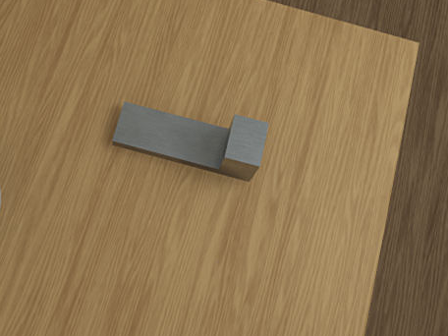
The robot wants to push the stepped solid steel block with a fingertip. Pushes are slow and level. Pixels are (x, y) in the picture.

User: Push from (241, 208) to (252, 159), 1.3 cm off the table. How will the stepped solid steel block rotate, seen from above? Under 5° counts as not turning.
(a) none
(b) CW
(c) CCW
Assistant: c
